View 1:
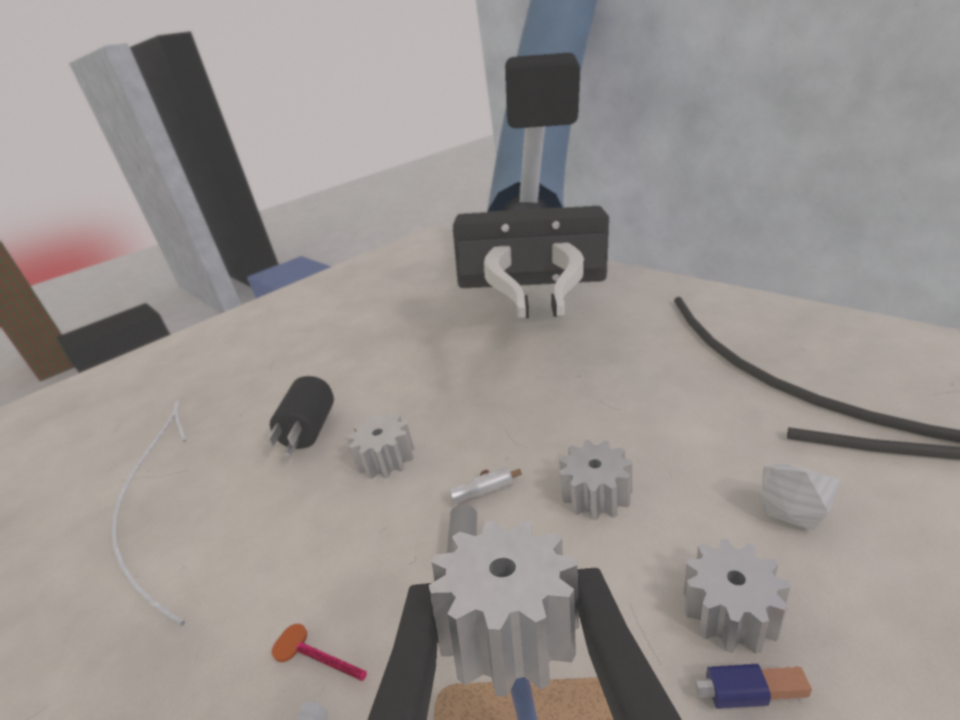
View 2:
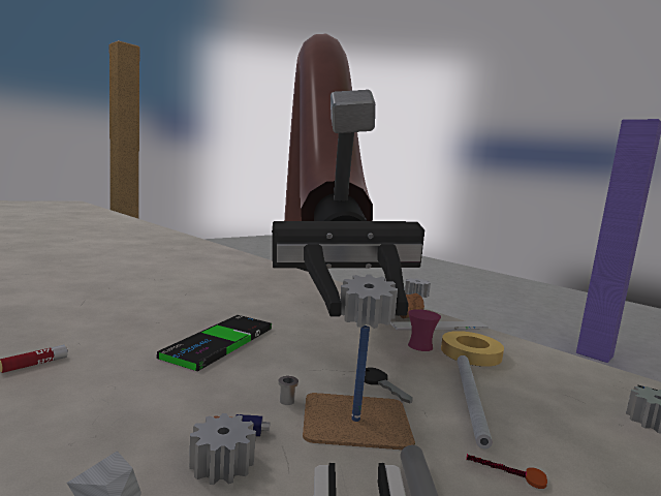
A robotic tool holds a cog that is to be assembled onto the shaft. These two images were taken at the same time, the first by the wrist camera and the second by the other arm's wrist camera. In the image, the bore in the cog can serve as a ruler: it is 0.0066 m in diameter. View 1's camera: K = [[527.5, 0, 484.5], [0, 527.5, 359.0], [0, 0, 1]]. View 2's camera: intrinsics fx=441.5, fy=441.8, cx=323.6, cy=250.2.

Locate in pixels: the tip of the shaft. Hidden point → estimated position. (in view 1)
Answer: (513, 655)

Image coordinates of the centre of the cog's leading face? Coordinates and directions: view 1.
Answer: (508, 629)

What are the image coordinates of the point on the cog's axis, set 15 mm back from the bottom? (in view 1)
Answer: (503, 583)

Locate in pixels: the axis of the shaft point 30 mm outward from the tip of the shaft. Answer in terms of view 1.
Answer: (498, 584)

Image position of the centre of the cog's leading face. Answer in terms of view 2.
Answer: (367, 313)

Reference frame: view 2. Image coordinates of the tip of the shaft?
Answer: (365, 327)

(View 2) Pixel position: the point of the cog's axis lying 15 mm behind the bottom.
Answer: (368, 293)

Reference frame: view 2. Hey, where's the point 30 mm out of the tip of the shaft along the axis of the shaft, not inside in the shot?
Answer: (369, 282)

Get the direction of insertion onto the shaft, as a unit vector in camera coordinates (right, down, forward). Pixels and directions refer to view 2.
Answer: [-0.08, 0.98, 0.18]

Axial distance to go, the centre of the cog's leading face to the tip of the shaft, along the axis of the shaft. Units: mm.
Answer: 9.6 mm

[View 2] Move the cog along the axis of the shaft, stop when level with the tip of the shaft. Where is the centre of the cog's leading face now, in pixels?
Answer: (365, 327)

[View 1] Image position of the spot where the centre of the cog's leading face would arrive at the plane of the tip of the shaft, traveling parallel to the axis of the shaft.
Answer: (512, 650)

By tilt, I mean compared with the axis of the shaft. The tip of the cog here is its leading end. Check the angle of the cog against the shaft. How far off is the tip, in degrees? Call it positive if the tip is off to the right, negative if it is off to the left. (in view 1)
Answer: -5°

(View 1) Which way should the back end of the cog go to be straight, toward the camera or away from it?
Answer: Toward the camera, by 10°.

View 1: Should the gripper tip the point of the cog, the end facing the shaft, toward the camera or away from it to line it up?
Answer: Away from it

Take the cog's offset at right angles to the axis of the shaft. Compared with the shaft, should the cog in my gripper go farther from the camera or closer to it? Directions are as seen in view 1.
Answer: It should go closer to the camera.

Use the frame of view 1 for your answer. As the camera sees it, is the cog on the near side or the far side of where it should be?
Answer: the far side

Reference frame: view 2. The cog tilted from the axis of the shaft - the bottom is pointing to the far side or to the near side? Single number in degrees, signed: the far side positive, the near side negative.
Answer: +12

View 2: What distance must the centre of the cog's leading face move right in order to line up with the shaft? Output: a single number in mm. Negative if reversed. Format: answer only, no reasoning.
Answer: -0.3
